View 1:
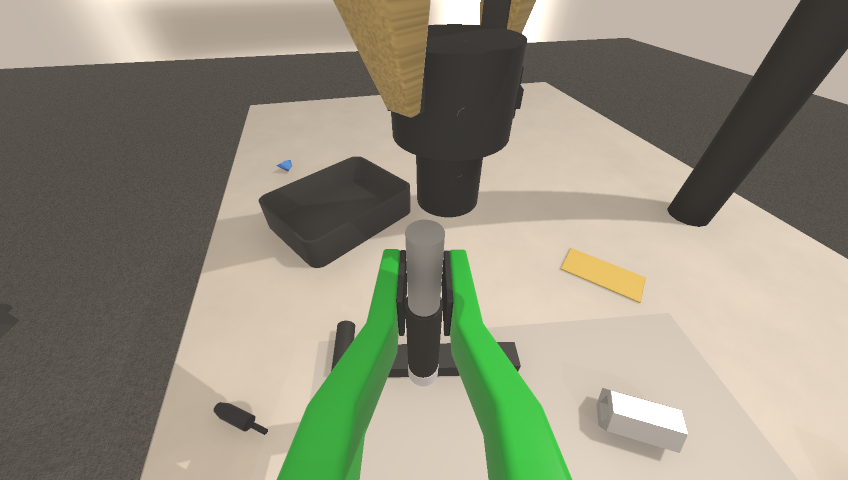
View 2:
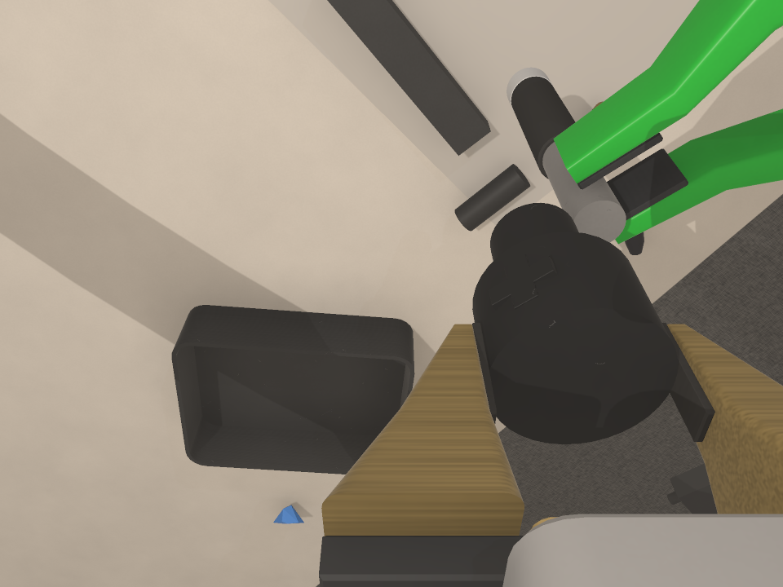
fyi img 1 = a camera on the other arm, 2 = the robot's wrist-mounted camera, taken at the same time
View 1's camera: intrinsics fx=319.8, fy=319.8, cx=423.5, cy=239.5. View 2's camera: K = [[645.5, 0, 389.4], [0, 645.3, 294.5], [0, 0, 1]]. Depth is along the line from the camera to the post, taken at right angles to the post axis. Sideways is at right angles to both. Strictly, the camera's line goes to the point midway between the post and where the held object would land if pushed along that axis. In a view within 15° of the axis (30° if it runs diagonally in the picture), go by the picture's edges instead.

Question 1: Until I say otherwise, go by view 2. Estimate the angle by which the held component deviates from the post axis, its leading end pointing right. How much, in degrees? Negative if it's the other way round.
0
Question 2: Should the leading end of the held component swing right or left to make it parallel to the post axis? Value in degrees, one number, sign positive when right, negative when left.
0
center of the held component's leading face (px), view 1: (447, 199)
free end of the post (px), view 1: (425, 232)
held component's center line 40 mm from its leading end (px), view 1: (453, 76)
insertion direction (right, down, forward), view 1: [-0.01, 0.73, 0.68]
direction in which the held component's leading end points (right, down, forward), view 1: [0.01, 0.74, 0.68]
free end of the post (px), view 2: (599, 224)
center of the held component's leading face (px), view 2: (533, 240)
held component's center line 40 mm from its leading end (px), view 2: (569, 349)
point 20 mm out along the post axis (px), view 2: (622, 269)
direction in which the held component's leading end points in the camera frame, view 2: [0.00, -0.60, 0.80]
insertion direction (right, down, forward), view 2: [0.00, -0.59, 0.81]
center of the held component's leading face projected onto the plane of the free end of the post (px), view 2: (531, 234)
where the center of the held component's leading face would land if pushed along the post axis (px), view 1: (446, 205)
